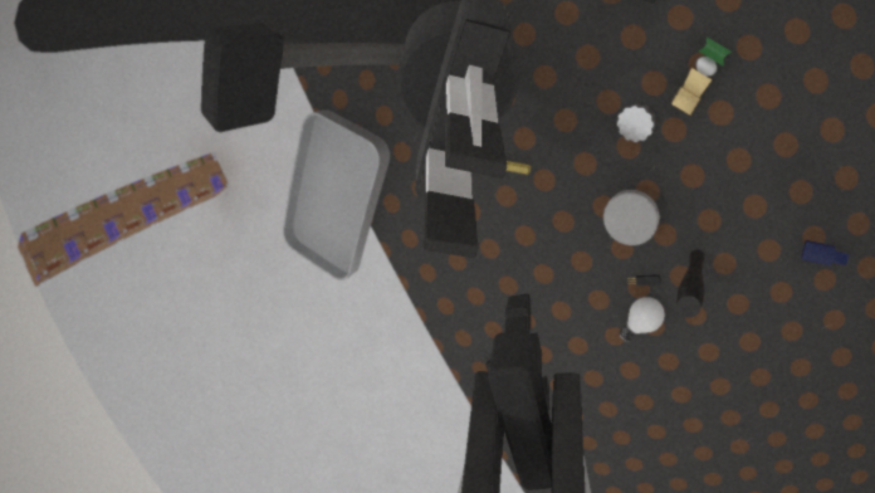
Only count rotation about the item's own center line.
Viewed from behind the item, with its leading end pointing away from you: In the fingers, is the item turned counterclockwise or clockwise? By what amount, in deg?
counterclockwise, 11°
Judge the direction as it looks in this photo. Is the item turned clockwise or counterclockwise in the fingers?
counterclockwise
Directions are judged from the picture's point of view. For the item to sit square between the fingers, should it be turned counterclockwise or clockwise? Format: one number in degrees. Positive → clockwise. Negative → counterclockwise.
+11
